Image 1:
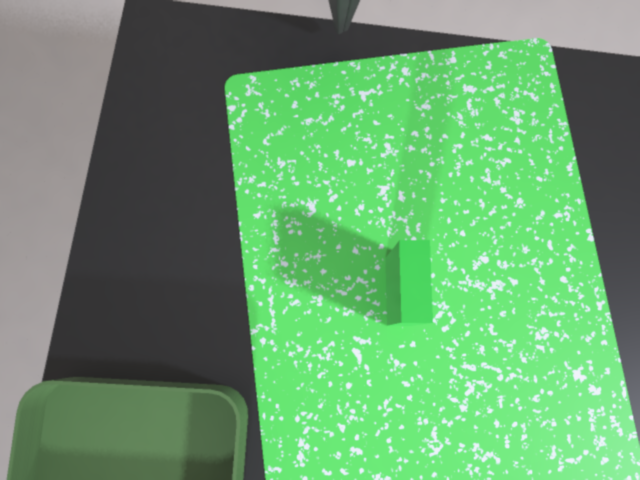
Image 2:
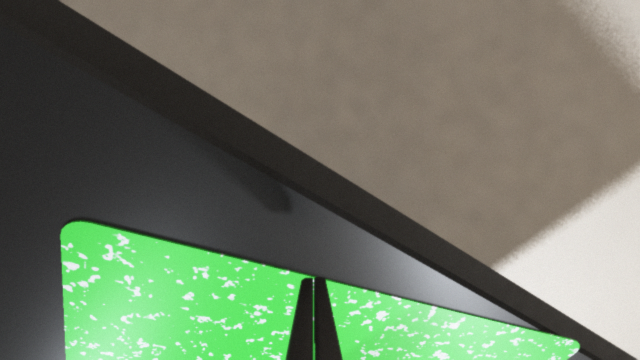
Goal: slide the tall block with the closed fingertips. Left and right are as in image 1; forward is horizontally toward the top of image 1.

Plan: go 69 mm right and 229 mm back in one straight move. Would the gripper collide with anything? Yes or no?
Yes
